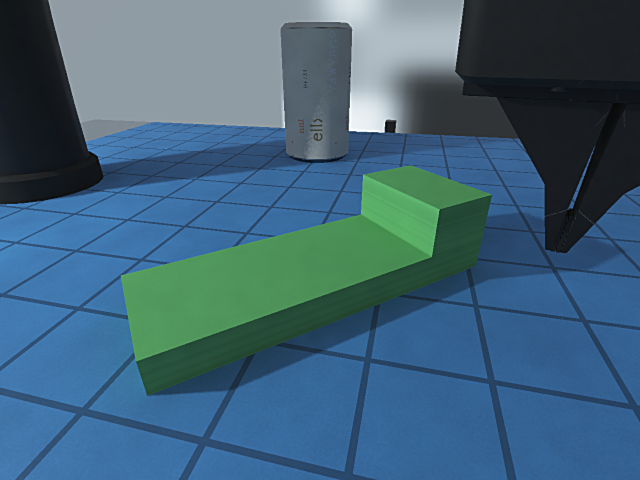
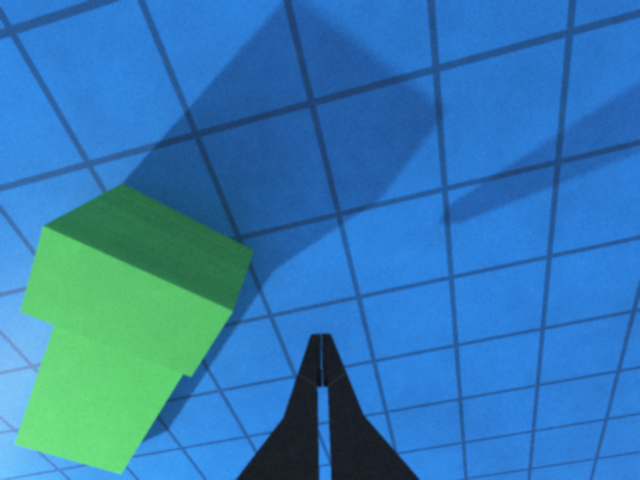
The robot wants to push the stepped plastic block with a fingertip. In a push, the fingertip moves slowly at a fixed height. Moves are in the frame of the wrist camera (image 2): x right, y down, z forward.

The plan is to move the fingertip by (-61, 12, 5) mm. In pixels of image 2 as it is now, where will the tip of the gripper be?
(167, 364)

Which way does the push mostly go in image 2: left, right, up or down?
left

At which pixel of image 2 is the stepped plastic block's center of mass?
(126, 344)

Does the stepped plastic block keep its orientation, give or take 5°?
Yes
